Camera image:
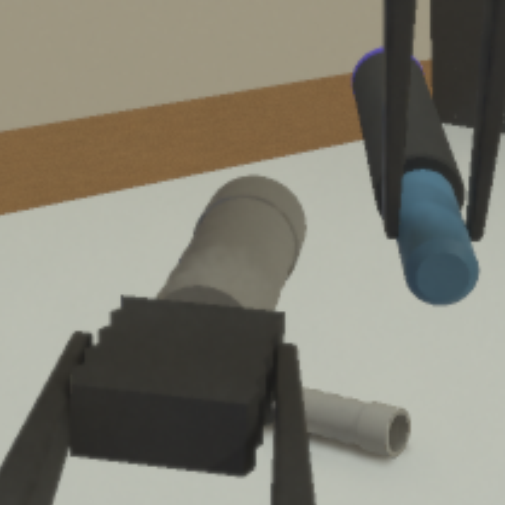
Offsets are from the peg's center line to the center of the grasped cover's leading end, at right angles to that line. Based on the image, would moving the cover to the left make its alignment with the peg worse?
Yes
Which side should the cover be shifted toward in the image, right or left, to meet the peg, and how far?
Right, 32.5 mm
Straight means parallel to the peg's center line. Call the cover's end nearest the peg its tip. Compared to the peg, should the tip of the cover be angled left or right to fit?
Left.
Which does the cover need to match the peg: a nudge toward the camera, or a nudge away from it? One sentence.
It needs a nudge away from the camera.
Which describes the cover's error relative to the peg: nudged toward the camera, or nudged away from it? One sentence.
It's nudged toward the camera.
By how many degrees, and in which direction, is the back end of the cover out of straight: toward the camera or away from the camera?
7°, toward the camera
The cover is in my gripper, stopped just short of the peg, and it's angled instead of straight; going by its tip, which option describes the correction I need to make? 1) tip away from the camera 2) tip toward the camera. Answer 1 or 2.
2
